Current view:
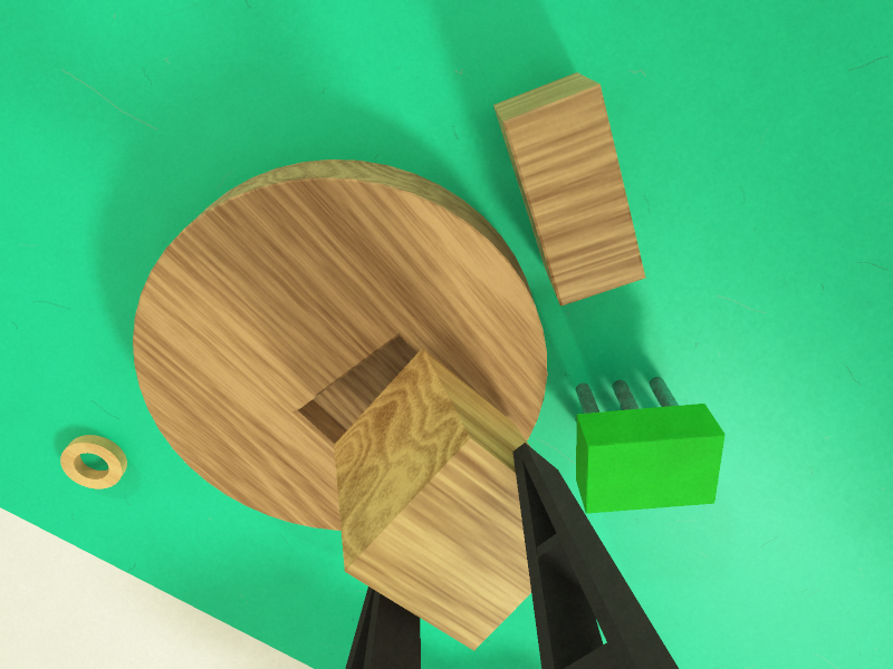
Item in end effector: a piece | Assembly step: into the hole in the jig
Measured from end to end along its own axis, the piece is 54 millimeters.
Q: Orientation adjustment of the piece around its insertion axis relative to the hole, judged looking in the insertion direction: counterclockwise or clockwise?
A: clockwise
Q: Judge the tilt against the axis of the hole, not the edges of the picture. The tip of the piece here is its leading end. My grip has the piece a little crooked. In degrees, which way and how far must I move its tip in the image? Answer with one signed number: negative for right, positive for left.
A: -10°
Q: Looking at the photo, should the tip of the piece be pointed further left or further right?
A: It should be pointed further right.
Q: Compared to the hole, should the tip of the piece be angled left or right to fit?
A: Right.
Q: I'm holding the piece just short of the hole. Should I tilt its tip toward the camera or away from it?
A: Toward the camera.
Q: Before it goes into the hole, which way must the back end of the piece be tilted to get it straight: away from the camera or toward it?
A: The back end must be tilted 11° away from the camera.
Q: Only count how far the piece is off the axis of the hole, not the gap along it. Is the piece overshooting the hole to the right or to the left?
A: right
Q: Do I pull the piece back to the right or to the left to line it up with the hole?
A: left
